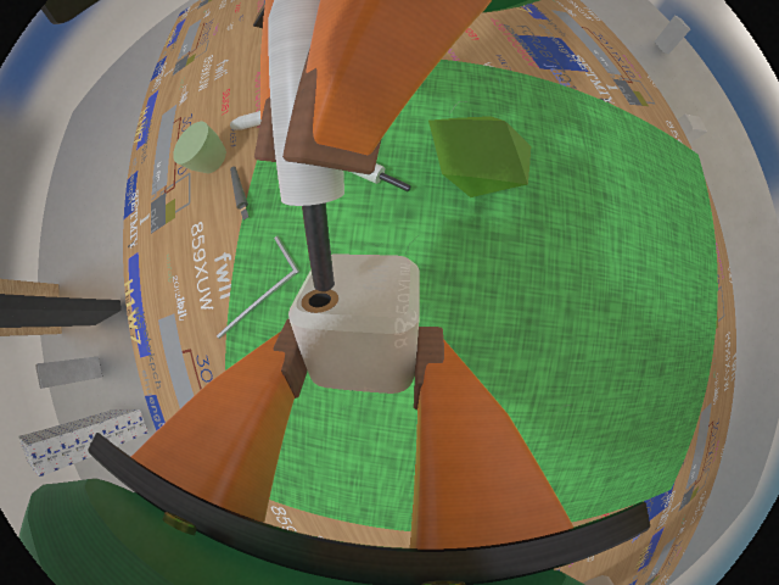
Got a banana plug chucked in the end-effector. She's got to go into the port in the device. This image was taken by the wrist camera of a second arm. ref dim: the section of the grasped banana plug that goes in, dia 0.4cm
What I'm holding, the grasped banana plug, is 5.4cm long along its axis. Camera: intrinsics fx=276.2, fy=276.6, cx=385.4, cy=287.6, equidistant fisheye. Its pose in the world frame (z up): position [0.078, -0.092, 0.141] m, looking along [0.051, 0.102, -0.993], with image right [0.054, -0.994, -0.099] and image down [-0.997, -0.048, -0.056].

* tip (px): [324, 287]
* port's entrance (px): [319, 300]
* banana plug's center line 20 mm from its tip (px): [311, 183]
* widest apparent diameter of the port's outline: 23 px
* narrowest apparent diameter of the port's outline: 14 px
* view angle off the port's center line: 53°
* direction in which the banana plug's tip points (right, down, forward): [0.00, 0.81, 0.59]
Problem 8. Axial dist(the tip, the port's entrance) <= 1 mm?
no
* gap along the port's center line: 3 mm
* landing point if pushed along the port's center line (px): [326, 298]
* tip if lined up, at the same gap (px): [317, 288]
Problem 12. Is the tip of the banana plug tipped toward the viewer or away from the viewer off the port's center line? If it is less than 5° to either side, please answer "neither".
neither
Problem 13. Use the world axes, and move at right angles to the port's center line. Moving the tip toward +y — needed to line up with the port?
yes
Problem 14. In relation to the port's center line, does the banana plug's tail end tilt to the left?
no
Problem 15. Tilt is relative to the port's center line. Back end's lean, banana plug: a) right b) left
a
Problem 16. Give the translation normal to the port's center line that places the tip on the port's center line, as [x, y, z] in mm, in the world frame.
[-0.3, 1.3, 0.4]
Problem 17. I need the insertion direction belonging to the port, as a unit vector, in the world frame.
[-0.77, 0.00, -0.64]
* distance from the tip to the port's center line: 1 mm
